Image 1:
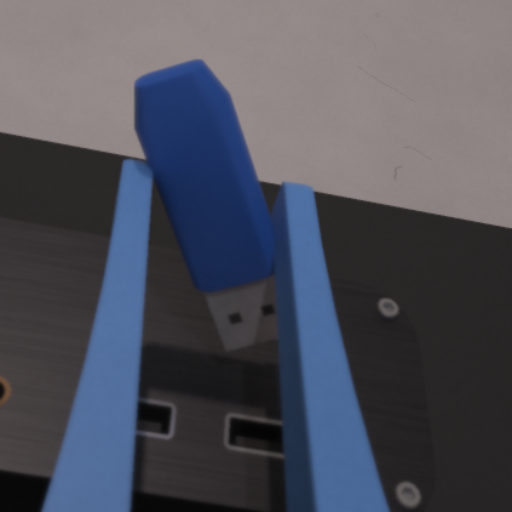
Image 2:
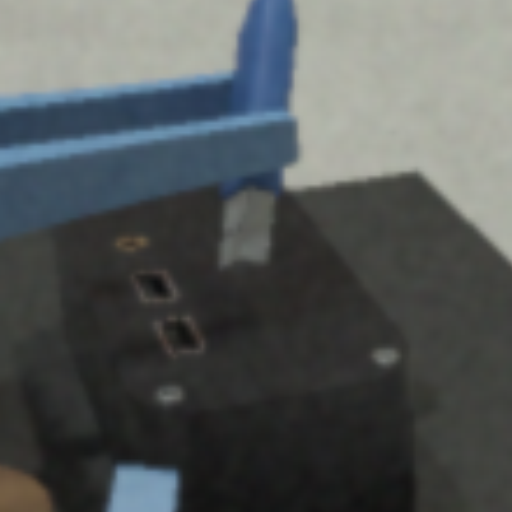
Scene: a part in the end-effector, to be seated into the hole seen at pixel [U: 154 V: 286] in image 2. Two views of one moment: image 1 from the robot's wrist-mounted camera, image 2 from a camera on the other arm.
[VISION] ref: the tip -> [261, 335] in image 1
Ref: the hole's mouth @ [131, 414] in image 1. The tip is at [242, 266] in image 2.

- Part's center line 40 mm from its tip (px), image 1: [182, 110]
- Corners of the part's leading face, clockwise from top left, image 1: [225, 335], [297, 317], [299, 334], [225, 353]
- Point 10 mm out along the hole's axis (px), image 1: [140, 379]
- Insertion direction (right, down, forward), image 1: [-0.19, 0.74, 0.64]
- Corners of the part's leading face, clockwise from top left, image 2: [218, 269], [241, 259], [267, 264], [244, 273]
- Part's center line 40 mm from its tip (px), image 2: [267, 32]
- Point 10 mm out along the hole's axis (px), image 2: [148, 233]
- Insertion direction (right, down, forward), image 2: [0.04, 0.89, 0.45]
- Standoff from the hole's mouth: 8.9 mm
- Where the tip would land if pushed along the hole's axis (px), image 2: [246, 315]
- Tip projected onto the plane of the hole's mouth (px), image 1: [249, 366]

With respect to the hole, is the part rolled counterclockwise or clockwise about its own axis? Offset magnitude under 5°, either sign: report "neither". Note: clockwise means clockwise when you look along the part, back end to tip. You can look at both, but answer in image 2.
neither

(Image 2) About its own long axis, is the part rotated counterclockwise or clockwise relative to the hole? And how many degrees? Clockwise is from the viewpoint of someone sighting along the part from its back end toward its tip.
Counterclockwise, 4°

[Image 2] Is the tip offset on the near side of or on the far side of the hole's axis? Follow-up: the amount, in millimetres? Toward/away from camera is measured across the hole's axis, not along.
Near side, 15.7 mm

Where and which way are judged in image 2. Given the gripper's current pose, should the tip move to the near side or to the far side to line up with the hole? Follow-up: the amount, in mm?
Far side, 15.7 mm

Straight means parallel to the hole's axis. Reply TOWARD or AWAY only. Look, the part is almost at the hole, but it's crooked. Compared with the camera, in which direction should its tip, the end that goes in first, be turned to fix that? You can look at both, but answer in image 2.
AWAY

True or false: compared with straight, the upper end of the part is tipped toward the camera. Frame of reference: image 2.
False

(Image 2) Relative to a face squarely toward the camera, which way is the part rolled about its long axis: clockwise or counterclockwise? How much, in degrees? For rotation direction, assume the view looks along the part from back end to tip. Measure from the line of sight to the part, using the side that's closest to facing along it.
Can't tell exactly from this view: probably between 4° clockwise and 26° counterclockwise. I'd look again from closer, or from another side.

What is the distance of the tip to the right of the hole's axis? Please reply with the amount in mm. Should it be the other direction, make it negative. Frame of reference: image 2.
15.1

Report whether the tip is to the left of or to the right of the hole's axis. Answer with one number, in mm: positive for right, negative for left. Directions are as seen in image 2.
15.1

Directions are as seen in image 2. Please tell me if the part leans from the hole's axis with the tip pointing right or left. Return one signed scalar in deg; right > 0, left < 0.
-12

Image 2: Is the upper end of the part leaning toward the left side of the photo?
No

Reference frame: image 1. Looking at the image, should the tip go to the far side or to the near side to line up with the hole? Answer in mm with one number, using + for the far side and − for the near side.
-15.4

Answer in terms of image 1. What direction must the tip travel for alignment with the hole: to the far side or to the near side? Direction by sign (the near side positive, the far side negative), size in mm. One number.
15.4
